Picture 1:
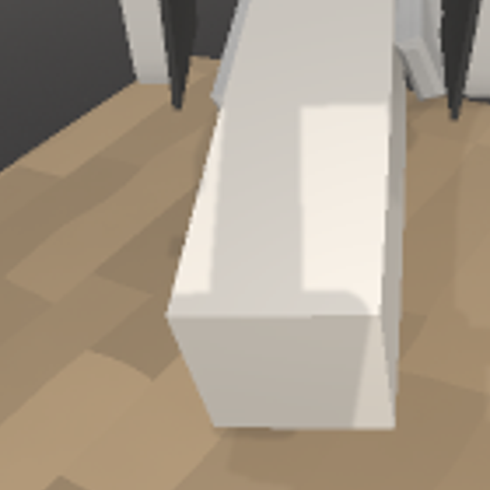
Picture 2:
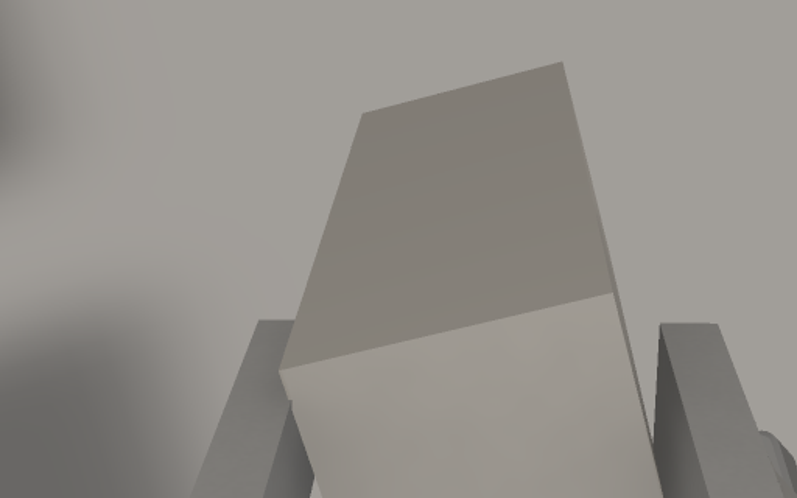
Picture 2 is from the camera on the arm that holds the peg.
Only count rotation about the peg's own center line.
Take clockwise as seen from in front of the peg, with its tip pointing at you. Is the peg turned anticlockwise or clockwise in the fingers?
clockwise
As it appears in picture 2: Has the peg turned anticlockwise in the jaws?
yes
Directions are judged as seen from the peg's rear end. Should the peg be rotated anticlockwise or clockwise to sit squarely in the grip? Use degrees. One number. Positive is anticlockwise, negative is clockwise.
-15
